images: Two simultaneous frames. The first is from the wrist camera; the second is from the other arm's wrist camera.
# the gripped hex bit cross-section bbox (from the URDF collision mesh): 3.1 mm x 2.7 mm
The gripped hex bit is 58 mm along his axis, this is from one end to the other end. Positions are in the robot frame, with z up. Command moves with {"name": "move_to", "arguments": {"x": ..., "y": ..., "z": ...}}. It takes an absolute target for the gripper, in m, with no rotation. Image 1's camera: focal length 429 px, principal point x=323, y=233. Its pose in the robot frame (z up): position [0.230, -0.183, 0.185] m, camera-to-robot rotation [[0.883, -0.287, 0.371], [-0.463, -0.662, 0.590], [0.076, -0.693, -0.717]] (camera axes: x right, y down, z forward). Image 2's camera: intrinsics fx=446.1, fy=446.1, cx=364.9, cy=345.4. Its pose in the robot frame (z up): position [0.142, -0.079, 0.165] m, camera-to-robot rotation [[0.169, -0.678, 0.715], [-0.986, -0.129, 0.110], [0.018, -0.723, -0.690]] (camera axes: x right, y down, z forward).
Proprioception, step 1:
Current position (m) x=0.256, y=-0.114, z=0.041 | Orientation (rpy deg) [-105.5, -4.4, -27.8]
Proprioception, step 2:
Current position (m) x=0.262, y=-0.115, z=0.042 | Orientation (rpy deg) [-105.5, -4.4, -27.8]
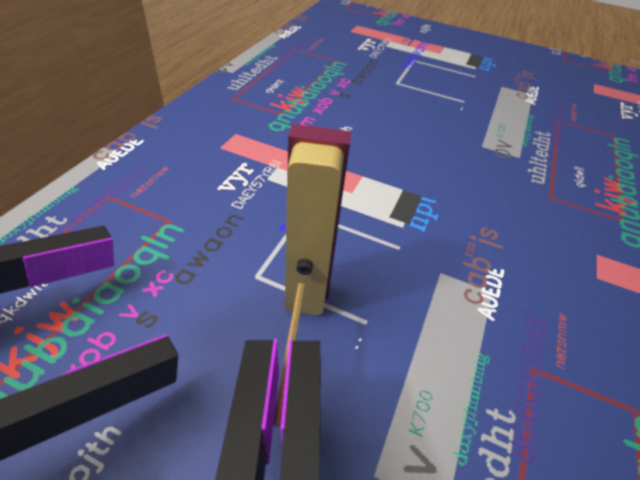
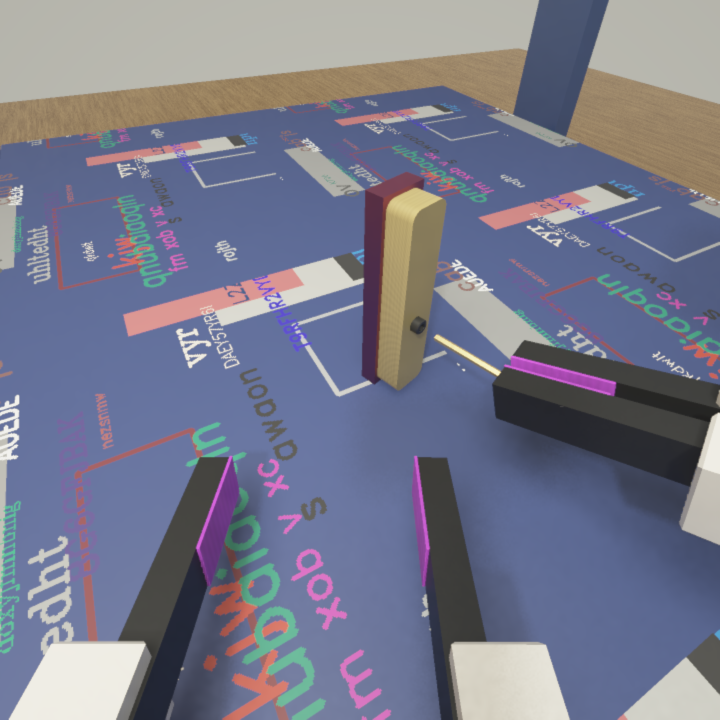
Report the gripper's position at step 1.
x=0.256, y=-0.114, z=0.041
